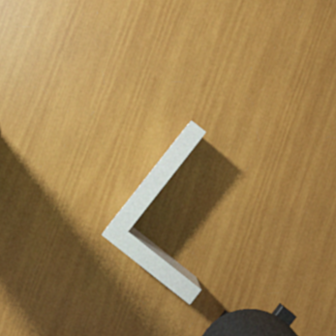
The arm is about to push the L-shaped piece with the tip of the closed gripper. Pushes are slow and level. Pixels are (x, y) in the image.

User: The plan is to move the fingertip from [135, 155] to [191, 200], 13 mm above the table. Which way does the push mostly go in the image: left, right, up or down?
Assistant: right

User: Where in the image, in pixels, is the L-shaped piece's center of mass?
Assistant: [155, 213]

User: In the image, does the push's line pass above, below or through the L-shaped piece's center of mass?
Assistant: Above it

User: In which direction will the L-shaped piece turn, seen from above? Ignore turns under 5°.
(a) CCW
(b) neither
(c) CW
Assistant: c
